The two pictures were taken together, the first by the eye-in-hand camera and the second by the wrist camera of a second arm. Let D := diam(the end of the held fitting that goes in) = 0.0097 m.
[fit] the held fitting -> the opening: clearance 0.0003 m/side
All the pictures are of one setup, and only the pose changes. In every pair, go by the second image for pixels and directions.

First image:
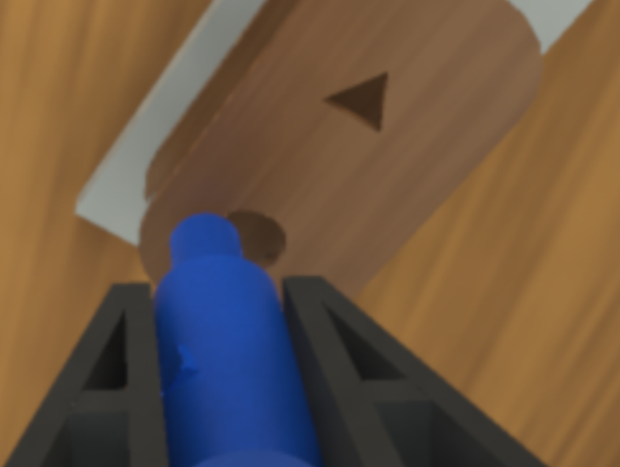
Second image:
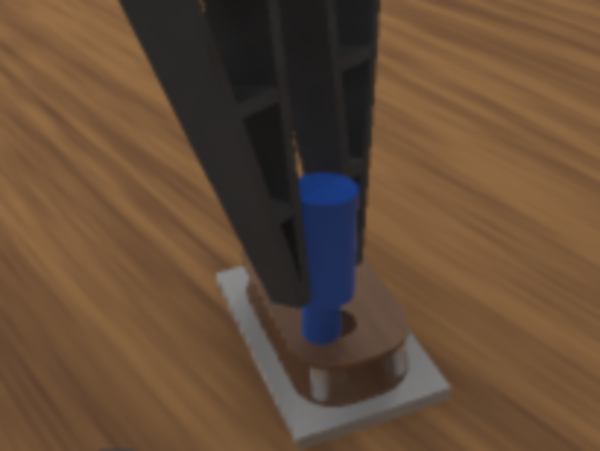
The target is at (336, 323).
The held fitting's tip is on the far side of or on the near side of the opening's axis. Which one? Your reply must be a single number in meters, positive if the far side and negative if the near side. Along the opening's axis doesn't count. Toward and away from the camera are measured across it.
-0.0044
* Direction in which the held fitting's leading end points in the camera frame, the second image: [0.01, 0.90, 0.44]

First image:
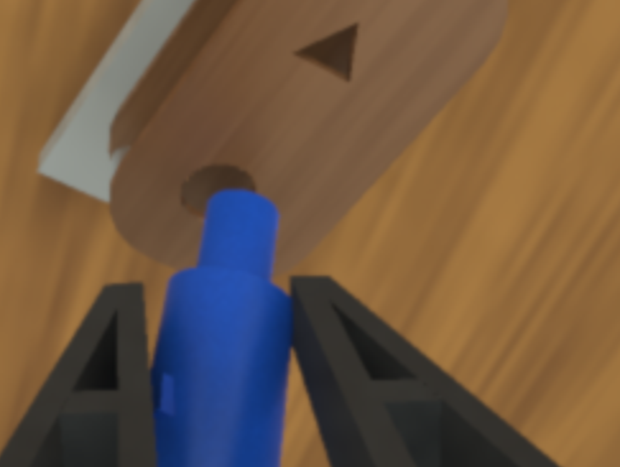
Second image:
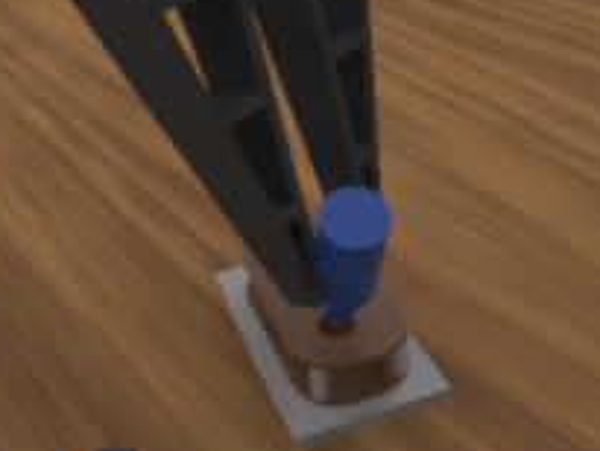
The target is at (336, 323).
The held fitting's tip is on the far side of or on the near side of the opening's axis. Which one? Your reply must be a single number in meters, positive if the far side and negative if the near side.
0.0028
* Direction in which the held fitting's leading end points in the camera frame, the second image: [-0.03, 0.59, 0.81]

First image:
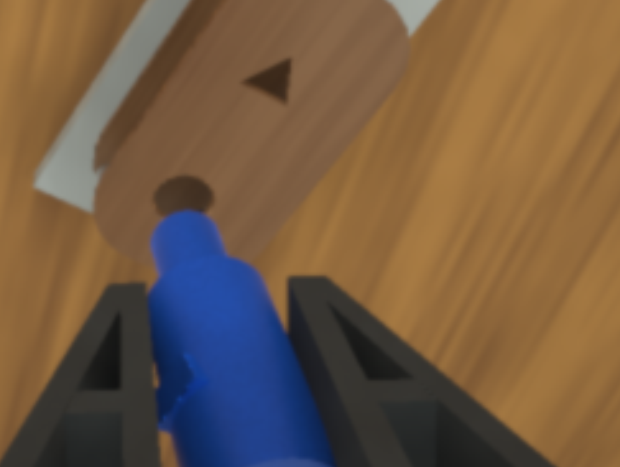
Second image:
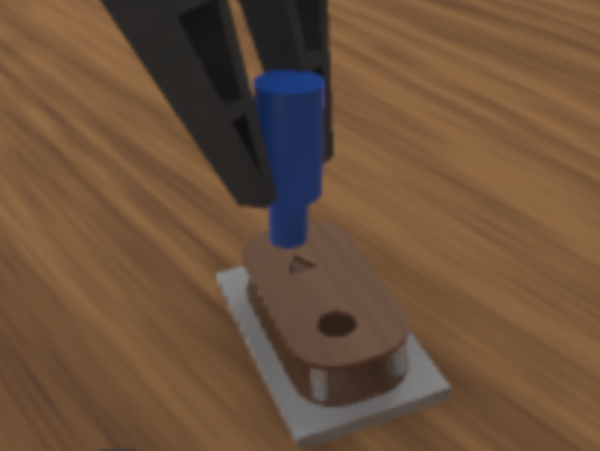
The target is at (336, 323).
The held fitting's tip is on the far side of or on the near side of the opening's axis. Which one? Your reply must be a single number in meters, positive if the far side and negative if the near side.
0.0063
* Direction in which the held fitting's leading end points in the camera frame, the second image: [0.00, 0.90, 0.43]

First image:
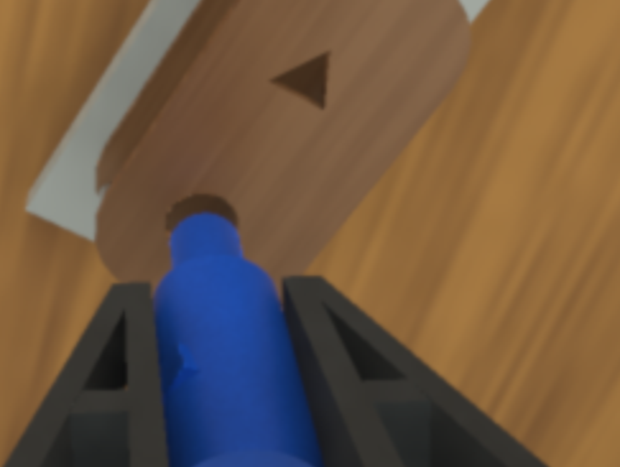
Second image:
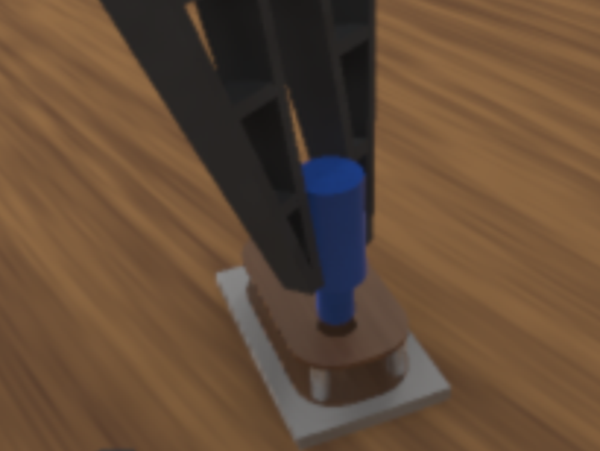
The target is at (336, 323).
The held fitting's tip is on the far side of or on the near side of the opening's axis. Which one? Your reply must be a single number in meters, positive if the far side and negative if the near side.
0.0000
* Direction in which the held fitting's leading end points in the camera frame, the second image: [0.07, 0.85, 0.52]

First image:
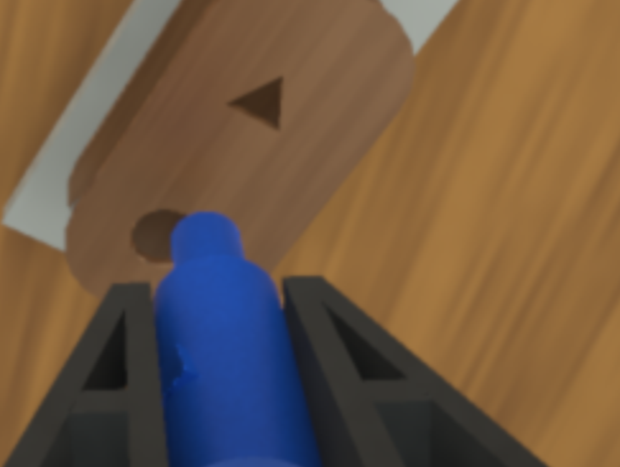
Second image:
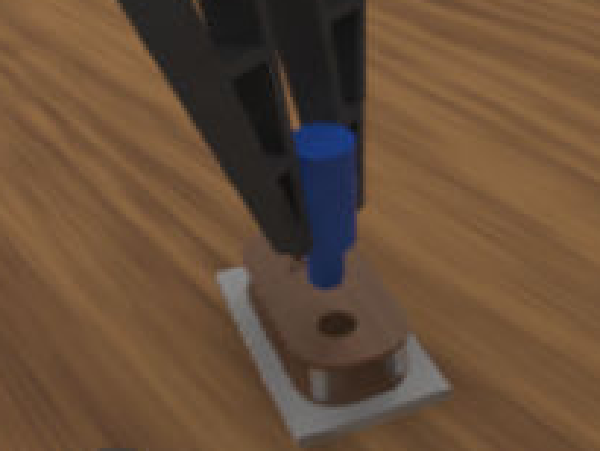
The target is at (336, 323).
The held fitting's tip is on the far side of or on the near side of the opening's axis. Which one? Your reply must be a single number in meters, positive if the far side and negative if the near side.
0.0082
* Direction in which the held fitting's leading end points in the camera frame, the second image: [0.06, 0.84, 0.54]

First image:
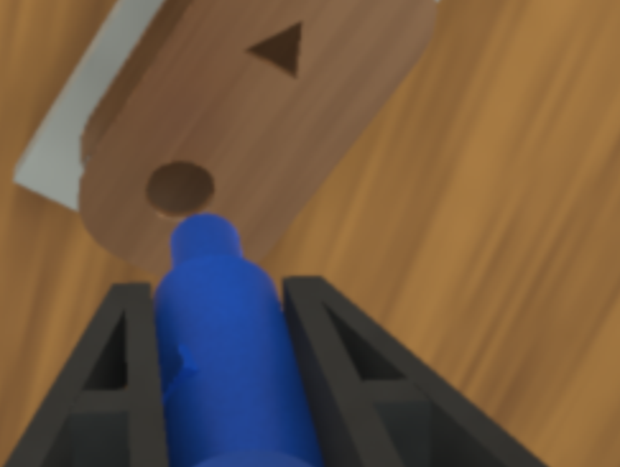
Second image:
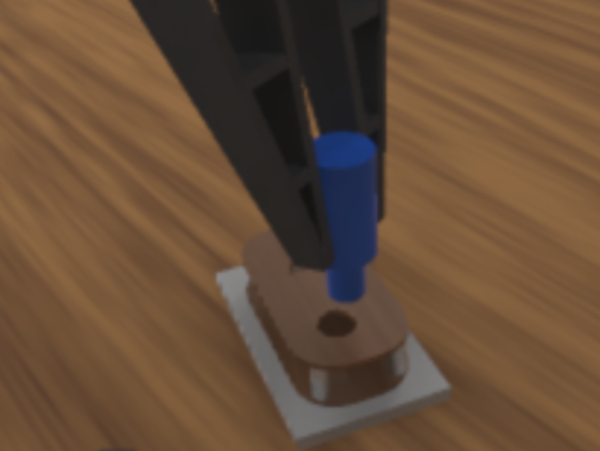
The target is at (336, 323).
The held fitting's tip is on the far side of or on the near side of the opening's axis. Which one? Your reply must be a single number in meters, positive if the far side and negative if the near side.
0.0010
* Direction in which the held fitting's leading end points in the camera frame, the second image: [0.07, 0.85, 0.52]
